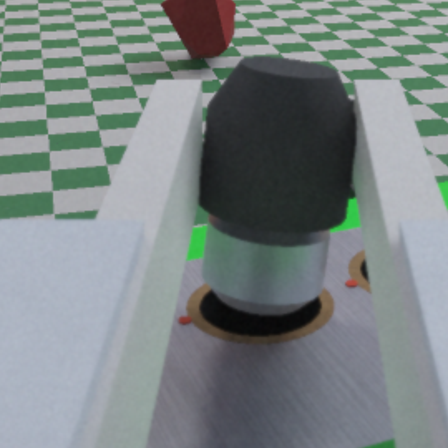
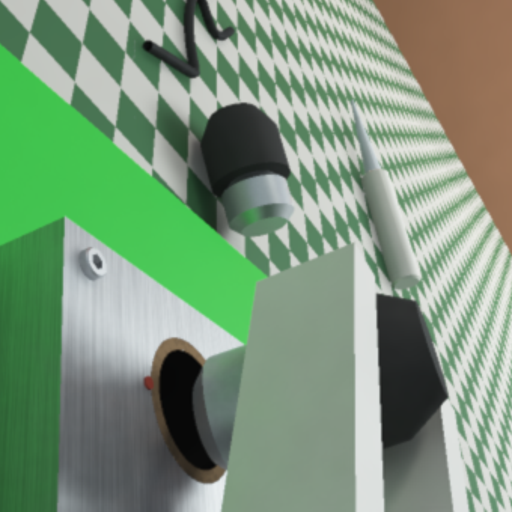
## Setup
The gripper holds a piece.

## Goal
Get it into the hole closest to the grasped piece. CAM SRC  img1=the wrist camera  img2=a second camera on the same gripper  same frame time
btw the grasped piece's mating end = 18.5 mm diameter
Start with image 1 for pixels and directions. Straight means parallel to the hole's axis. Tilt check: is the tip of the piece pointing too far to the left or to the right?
left

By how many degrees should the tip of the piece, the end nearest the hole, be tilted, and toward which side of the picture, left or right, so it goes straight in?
7.3° to the right

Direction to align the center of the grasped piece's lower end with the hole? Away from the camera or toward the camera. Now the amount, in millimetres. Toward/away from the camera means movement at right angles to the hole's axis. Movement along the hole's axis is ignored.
away, 4.3 mm

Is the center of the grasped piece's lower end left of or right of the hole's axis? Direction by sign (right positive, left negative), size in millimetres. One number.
0.0

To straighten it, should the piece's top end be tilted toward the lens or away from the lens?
Toward the lens, 5.0 degrees.

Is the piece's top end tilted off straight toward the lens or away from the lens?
Away from the lens, 5.0 degrees.
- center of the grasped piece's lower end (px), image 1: (260, 296)
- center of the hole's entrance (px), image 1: (260, 304)
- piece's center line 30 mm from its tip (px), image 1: (285, 101)
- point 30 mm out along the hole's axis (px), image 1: (259, 119)
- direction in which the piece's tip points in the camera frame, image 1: [-0.13, 0.99, 0.09]
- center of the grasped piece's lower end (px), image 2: (210, 421)
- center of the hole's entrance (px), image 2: (193, 408)
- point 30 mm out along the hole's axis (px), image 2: (367, 342)
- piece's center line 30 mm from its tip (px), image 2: (399, 359)
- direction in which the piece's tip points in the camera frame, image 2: [-0.94, 0.33, 0.07]
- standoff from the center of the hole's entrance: 3.8 mm
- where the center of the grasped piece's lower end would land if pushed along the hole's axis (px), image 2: (189, 430)
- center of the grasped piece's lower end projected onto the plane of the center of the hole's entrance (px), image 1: (260, 319)

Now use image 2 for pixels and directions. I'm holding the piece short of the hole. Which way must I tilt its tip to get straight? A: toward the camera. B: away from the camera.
B

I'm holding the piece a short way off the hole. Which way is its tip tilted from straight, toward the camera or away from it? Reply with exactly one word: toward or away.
toward
